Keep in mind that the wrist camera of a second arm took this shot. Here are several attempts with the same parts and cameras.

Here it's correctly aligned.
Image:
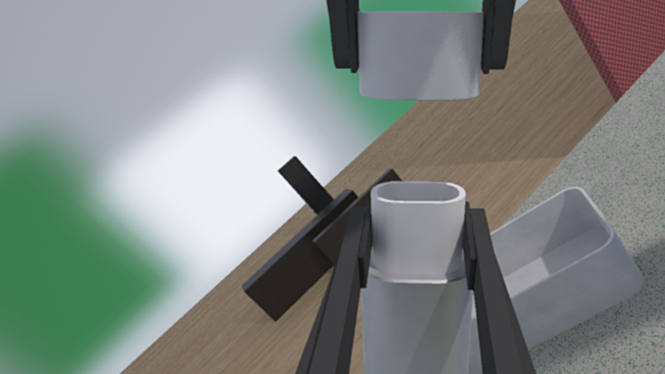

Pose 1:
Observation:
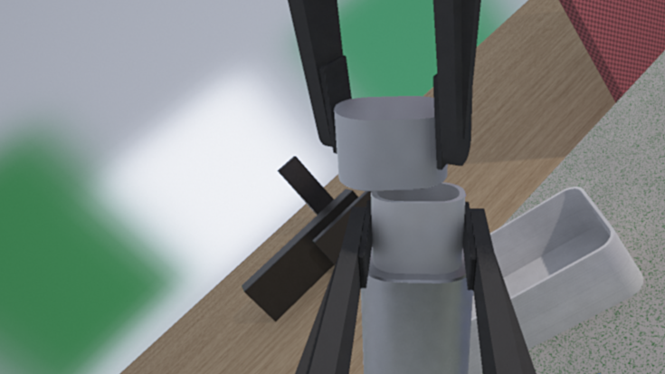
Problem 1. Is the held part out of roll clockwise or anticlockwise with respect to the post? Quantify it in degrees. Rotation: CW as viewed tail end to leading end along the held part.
anticlockwise, 8°

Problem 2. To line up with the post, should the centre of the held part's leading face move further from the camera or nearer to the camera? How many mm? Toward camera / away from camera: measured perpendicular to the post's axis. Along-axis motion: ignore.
nearer, 4.3 mm

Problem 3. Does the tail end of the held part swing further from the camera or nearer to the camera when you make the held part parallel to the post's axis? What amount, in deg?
further, 6°

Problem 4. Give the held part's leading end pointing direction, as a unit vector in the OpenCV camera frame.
[0.00, 0.89, 0.45]

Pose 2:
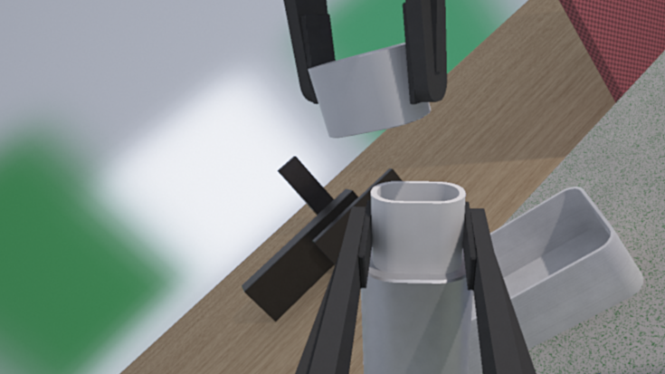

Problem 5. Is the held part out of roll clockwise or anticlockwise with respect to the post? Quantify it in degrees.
clockwise, 15°

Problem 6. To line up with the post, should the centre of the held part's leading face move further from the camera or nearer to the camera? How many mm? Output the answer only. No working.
nearer, 12.3 mm

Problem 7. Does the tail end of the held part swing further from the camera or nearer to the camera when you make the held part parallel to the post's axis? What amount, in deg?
nearer, 3°

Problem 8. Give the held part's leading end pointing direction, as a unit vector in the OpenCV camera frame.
[0.25, 0.92, 0.31]

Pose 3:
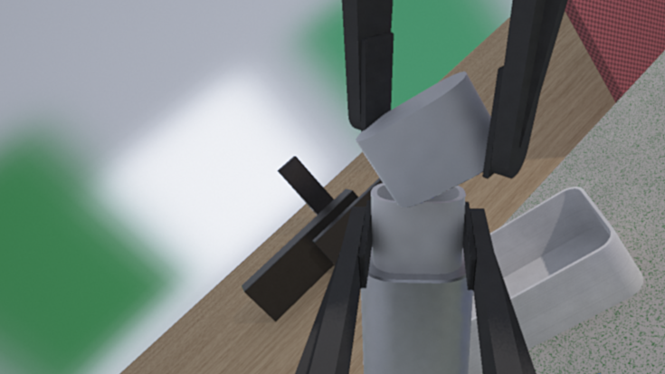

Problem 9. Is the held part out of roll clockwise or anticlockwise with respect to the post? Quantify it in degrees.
clockwise, 7°

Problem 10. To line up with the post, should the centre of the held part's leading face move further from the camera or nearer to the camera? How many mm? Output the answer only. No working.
further, 11.6 mm

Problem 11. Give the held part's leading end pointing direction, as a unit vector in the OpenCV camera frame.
[0.52, 0.80, 0.28]

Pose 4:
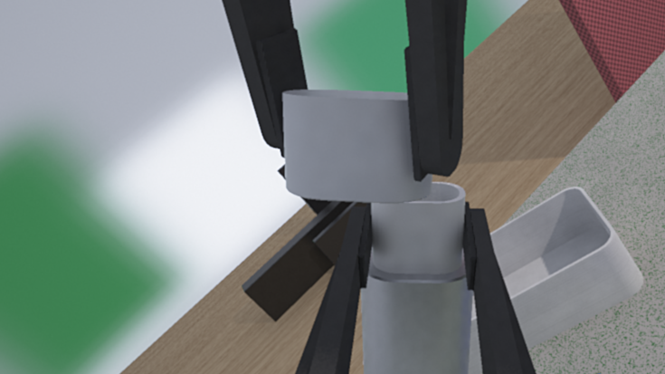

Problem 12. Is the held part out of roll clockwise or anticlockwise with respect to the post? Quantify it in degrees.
clockwise, 2°

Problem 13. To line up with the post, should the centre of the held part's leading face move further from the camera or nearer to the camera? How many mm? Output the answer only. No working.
further, 30.7 mm

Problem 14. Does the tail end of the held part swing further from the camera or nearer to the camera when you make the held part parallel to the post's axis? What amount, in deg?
nearer, 6°

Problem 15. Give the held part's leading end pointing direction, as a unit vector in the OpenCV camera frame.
[-0.03, 0.96, 0.26]
